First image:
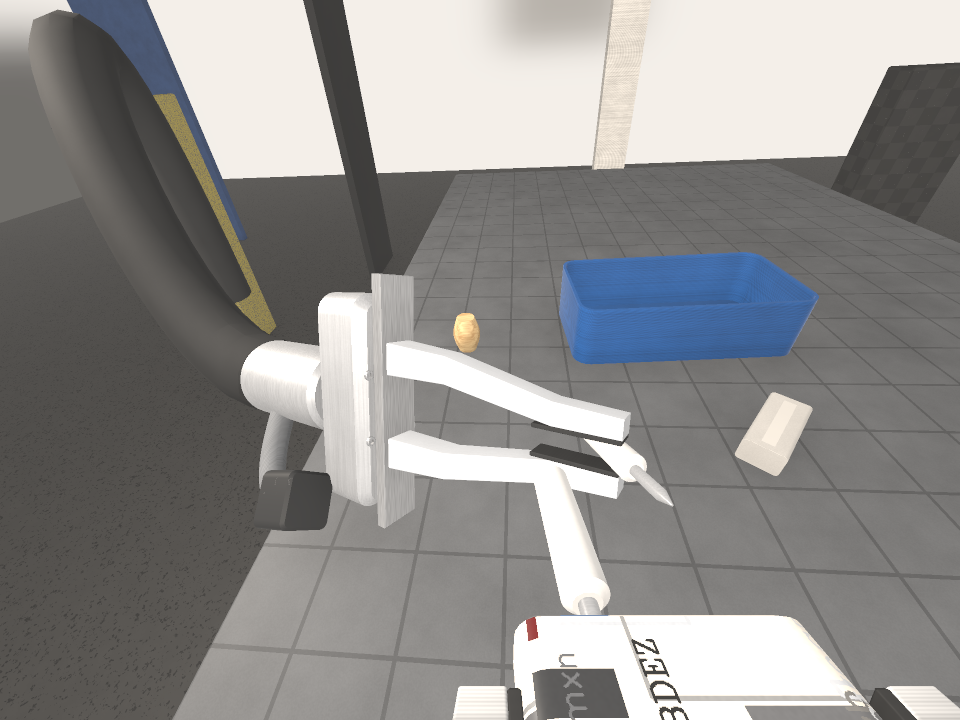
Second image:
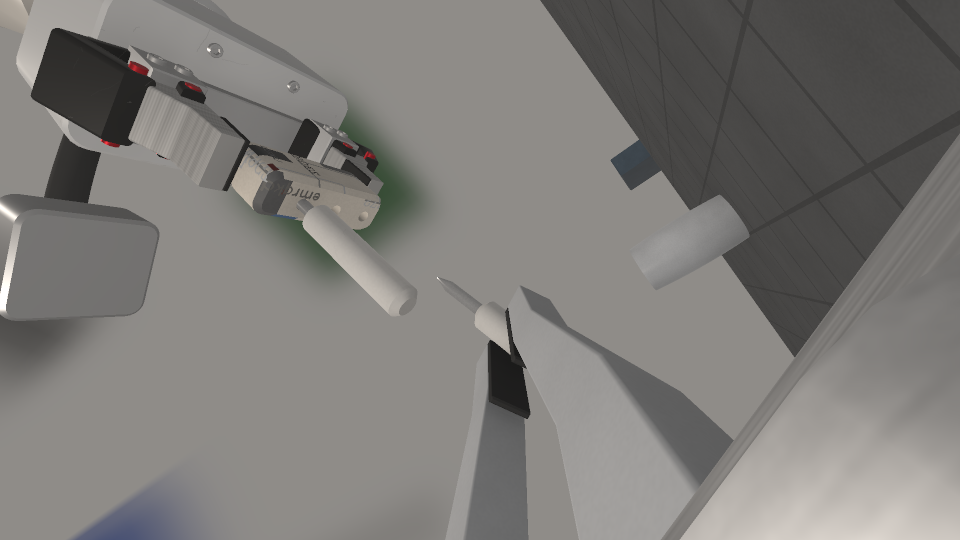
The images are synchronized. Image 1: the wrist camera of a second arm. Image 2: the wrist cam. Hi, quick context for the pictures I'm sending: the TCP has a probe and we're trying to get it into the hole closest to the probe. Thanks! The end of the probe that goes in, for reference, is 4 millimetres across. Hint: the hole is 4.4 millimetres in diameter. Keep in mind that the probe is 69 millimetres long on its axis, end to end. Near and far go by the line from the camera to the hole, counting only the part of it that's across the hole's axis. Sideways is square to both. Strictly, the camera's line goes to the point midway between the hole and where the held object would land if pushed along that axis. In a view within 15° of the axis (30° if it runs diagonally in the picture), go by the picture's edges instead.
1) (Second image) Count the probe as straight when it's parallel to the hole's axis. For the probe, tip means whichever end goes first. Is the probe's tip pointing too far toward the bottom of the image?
Yes
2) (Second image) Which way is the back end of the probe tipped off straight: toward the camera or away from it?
The back end is tipped toward the camera.
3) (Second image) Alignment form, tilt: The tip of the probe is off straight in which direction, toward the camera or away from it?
The tip is off straight by 7° away from the camera.
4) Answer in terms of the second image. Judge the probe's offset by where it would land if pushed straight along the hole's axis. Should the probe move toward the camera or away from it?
toward
